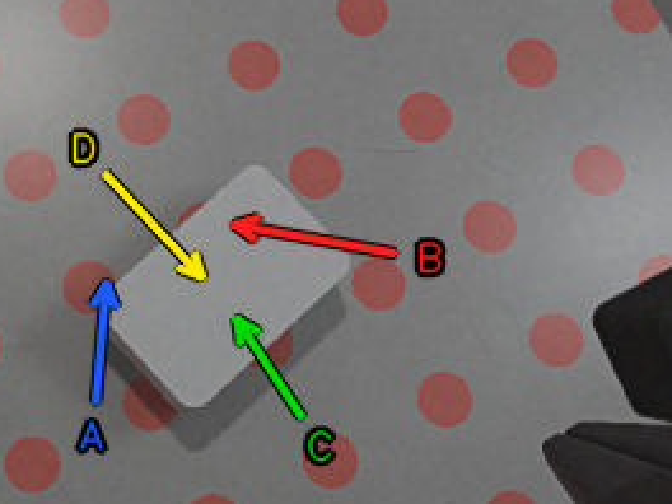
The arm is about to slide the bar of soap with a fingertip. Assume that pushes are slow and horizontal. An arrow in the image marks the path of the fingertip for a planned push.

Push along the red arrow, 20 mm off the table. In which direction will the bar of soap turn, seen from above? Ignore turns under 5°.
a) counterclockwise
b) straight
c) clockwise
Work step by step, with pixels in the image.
The push goes from (393, 253) to (235, 225).
In the image, it goes mostly left.
The center of mass is at (219, 290). Projected to the push's height, it's at (222, 287).
The push's line passes above the center of mass.
Pushing left, above the center of mass, turns it counterclockwise.
Answer: a
